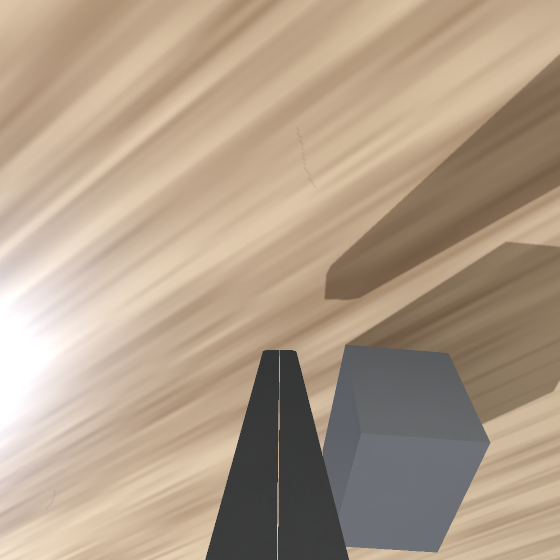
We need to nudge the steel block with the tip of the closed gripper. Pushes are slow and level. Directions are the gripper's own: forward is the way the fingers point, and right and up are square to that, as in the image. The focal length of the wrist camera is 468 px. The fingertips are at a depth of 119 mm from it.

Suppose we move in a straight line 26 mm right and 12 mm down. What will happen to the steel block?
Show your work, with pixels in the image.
The push goes from (279, 361) to (374, 397).
In the image, it goes mostly right.
The center of mass is at (390, 447). Projected to the push's height, it's at (389, 441).
The push's line passes above the center of mass.
Pushing right, above the center of mass, turns it clockwise.
Answer: It slides, and turns clockwise by about 20° (seen from above).
